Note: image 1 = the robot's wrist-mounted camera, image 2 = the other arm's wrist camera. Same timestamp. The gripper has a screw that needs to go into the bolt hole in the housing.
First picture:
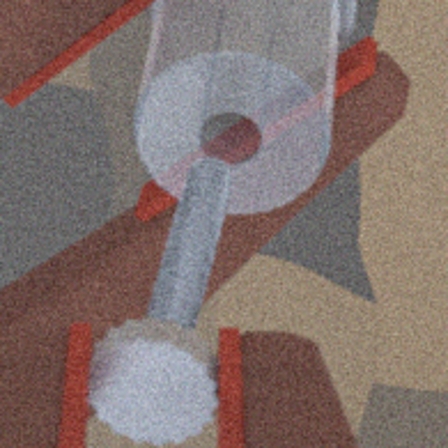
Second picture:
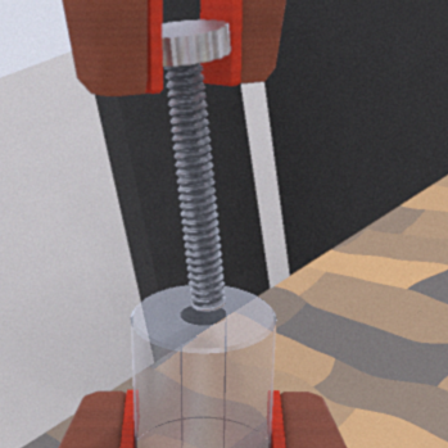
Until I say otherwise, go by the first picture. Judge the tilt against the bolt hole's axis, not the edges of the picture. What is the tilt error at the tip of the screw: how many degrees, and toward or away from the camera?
5.1° away from the camera
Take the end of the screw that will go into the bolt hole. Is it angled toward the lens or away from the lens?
Away from the lens
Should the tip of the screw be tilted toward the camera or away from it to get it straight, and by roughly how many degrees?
Toward the camera, 5.1°
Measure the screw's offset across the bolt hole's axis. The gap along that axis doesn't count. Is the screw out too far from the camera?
Yes
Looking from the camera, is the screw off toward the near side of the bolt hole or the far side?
Far side
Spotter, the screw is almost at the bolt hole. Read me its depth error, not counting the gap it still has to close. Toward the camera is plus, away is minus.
-2 mm
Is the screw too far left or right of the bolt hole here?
left
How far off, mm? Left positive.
1 mm
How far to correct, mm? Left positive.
-1 mm
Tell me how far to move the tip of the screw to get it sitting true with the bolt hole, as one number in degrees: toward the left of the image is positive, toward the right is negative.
3.3°
